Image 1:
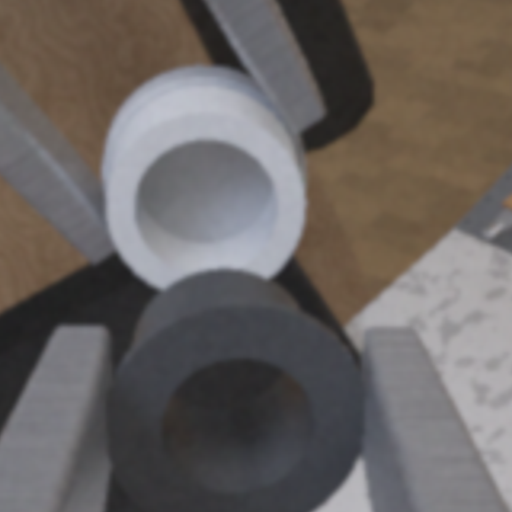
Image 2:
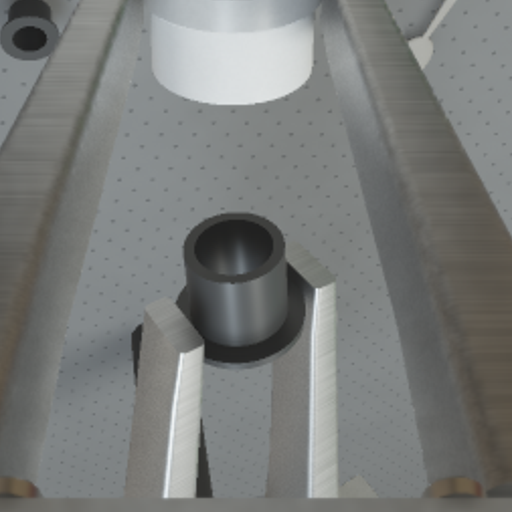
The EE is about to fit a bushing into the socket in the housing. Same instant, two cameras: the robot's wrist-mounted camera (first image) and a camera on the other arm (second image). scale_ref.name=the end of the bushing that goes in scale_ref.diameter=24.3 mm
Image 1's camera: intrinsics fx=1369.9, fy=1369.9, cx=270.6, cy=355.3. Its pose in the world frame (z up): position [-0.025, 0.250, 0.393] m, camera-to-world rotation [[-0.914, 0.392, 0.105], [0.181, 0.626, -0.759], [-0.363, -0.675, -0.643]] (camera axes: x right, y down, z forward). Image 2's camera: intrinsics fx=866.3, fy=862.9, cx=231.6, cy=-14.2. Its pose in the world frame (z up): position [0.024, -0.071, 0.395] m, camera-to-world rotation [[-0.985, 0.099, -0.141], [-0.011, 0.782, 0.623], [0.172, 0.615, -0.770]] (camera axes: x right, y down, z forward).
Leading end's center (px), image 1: x=221, y=349
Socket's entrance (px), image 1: x=206, y=208
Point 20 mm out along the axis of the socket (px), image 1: x=207, y=253
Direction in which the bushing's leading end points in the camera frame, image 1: [-0.12, -0.43, 0.89]
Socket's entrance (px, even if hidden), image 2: x=232, y=62
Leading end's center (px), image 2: x=233, y=246
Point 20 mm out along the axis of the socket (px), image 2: x=232, y=141
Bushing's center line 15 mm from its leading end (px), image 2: x=237, y=293
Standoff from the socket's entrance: 50.9 mm
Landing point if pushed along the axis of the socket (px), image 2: x=234, y=58
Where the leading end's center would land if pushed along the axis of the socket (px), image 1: x=214, y=216
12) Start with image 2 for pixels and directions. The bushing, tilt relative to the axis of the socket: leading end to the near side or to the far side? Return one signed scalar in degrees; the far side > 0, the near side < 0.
-1
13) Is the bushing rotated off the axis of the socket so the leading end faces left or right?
Left
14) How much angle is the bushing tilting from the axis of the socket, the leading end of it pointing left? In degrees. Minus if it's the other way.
4
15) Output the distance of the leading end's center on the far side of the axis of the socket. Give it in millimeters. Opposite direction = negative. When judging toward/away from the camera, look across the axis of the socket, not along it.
2.0
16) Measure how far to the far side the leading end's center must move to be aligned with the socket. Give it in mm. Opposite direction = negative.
-2.0
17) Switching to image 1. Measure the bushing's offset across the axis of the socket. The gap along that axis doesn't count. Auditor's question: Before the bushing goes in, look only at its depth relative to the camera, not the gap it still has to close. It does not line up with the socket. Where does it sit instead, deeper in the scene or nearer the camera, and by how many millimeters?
Deeper in the scene, 1.4 mm
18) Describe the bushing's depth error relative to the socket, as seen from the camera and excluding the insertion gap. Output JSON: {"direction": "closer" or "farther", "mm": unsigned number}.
{"direction": "farther", "mm": 1.4}
